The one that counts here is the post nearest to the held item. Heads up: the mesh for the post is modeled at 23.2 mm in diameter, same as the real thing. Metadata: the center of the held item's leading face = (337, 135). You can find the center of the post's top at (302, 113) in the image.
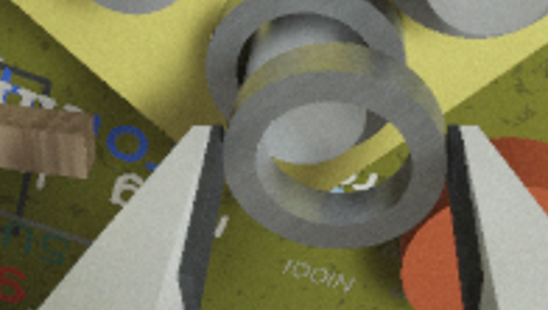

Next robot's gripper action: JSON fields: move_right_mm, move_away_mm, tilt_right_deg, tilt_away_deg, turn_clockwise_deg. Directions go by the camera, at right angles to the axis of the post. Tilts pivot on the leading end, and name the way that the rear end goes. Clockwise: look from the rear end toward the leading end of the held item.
{"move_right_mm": -6.5, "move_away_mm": -3.6, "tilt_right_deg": 3, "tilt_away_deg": 0, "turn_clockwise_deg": 0}
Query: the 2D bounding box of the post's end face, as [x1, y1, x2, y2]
[239, 58, 366, 163]
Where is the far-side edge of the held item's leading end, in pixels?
(331, 215)
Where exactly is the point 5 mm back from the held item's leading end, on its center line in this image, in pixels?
(335, 151)
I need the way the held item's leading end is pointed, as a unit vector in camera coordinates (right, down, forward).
[0.05, -0.58, 0.82]
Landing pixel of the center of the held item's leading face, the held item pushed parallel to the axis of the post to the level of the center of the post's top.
(337, 131)
